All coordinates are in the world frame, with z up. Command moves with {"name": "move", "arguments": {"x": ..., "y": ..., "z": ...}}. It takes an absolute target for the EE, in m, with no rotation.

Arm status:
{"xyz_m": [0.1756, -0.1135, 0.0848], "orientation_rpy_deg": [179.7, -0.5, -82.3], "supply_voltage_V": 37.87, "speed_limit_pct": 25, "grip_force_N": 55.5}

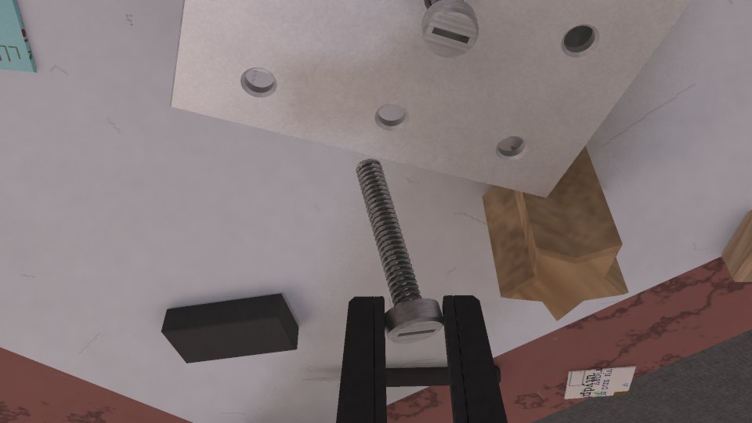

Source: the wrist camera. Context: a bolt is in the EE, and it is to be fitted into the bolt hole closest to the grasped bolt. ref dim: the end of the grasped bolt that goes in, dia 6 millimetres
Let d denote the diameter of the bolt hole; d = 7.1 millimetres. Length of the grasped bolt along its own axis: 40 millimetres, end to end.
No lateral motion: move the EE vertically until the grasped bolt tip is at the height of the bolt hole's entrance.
{"name": "move", "arguments": {"x": 0.1756, "y": -0.1135, "z": 0.0610}}
